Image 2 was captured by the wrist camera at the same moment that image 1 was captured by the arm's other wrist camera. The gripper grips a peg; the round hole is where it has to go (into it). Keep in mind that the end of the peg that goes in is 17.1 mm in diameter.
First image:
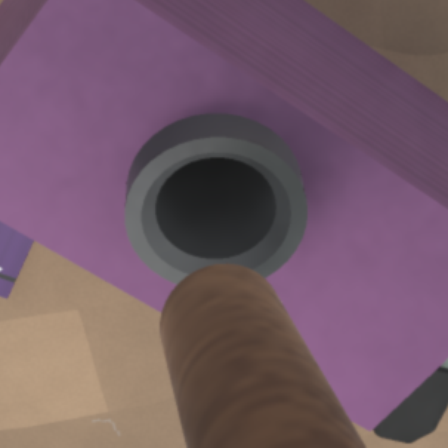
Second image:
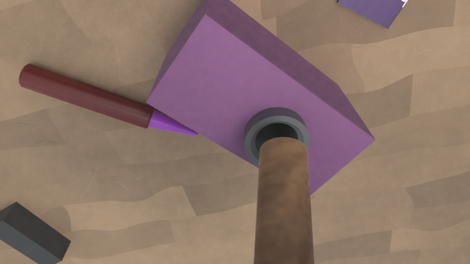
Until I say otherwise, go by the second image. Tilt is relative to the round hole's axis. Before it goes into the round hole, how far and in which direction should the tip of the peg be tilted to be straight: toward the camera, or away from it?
16° away from the camera
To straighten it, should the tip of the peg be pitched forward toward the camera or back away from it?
The tip should be pitched back away from the camera.
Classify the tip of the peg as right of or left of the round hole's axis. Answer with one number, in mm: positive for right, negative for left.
1.6
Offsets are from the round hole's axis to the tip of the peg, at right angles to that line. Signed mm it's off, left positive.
-1.6 mm
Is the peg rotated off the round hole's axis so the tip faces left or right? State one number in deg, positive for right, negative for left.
11
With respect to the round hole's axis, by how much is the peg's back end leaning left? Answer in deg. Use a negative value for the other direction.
11
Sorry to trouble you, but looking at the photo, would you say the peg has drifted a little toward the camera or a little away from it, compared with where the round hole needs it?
toward
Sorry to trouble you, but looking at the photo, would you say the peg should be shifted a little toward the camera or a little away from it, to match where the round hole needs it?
away
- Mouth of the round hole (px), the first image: (216, 217)
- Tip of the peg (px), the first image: (222, 324)
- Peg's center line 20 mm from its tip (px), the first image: (249, 392)
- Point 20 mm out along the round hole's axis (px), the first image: (222, 307)
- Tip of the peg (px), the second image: (283, 151)
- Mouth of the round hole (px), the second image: (277, 144)
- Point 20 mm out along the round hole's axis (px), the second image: (284, 176)
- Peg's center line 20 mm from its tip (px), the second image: (283, 201)
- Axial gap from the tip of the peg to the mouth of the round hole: 14.9 mm
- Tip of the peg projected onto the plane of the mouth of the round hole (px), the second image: (277, 129)
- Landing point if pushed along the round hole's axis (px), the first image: (217, 257)
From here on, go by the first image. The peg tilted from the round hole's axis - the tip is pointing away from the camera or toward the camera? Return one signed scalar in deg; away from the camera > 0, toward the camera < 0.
17
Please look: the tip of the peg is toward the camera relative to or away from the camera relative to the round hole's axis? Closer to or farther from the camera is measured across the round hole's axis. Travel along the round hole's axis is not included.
Away
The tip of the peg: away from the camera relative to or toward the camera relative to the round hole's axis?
Away
